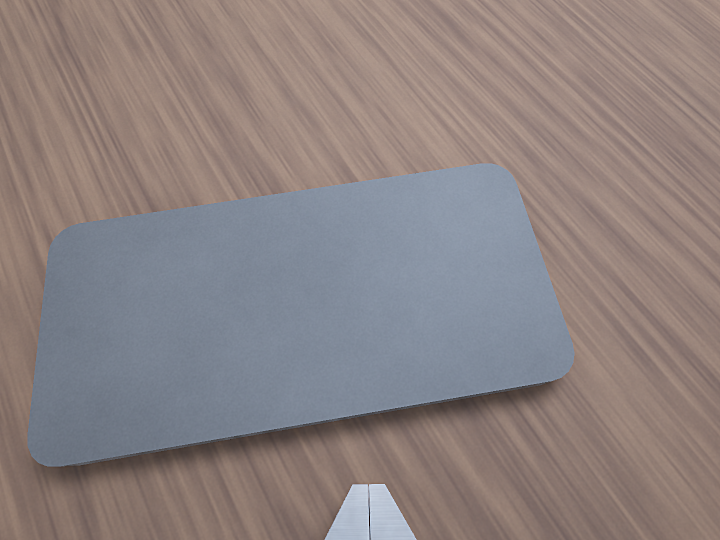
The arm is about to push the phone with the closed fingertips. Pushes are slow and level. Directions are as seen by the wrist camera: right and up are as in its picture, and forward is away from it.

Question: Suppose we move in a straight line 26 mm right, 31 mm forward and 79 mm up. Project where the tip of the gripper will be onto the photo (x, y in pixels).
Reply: (440, 224)

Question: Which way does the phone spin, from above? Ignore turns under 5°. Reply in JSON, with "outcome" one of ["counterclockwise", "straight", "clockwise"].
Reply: {"outcome": "counterclockwise"}

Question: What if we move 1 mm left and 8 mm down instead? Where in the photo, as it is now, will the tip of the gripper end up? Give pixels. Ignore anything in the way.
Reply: (365, 524)
